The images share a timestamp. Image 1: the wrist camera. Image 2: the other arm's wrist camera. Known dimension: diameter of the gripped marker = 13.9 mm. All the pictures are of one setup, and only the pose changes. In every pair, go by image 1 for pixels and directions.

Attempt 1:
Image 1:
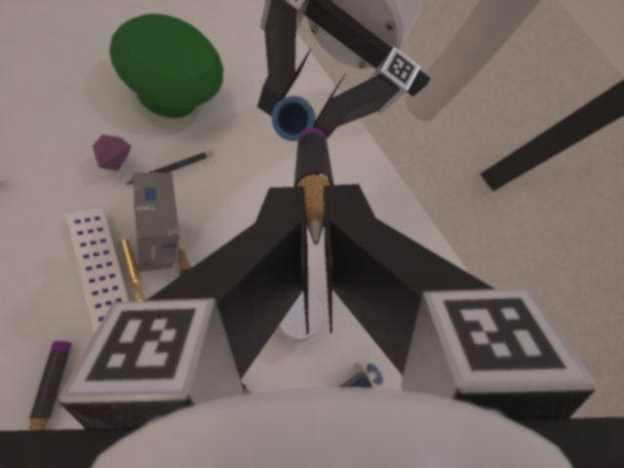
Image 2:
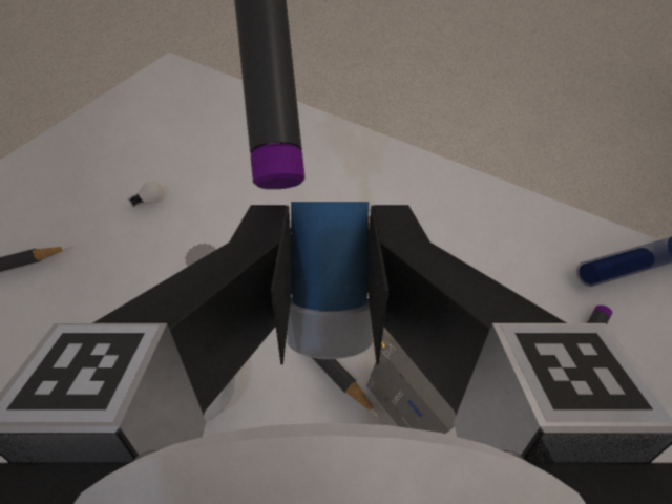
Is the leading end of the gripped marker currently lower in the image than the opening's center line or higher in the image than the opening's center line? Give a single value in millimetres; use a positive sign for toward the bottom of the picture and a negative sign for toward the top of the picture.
+10.3
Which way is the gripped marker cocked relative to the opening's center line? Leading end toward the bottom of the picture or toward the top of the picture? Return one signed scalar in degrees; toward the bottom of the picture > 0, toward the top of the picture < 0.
-11.9
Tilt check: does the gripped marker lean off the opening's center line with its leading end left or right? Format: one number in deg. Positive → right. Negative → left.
+0.4
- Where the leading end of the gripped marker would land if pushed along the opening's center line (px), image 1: (312, 141)
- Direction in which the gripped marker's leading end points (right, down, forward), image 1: [0.00, -0.53, 0.85]

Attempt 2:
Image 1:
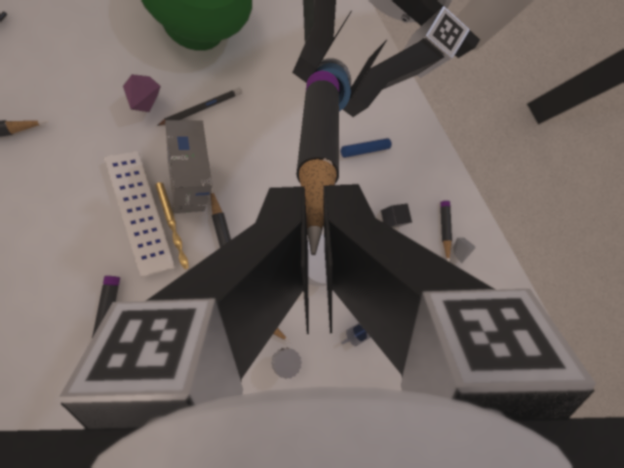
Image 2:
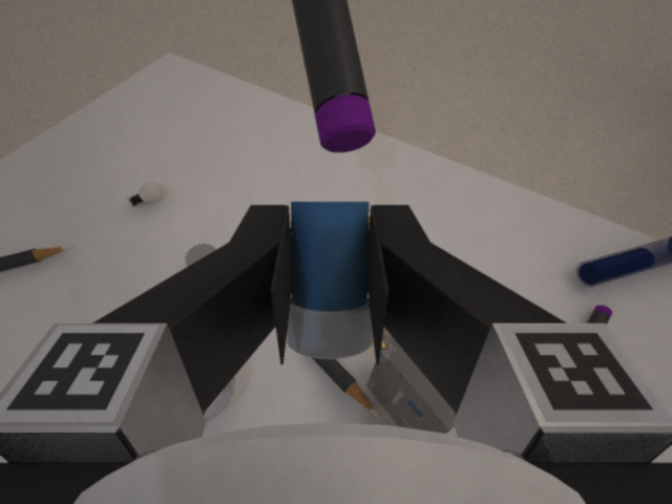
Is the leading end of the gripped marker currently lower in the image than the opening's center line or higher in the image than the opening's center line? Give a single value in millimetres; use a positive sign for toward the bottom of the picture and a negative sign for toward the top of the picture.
-4.8
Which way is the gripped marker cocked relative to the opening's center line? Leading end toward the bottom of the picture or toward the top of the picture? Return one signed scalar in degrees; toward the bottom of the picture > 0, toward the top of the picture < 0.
-18.6
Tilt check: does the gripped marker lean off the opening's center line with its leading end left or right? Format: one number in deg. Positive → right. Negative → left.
-1.0
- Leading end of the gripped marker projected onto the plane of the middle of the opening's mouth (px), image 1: (323, 81)
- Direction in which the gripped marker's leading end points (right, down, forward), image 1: [0.06, -0.77, 0.63]

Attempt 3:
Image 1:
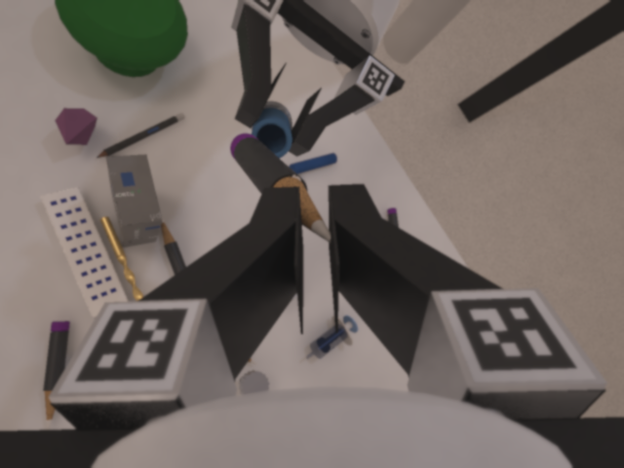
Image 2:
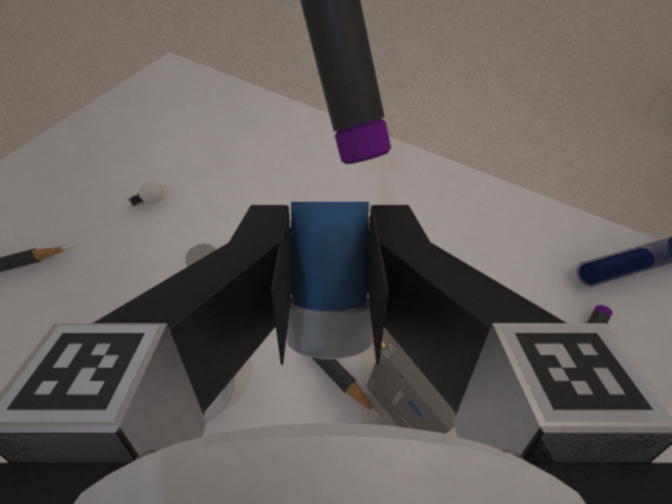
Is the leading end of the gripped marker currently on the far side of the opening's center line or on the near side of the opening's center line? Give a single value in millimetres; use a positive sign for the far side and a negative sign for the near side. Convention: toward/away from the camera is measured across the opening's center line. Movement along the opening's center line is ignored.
+2.8
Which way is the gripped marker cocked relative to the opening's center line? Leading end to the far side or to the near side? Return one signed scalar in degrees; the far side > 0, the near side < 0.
+4.6
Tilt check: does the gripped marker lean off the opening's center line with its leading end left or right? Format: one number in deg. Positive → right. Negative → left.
-18.0
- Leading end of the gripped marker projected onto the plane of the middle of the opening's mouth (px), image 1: (246, 140)
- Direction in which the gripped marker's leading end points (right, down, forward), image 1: [-0.39, -0.48, 0.79]
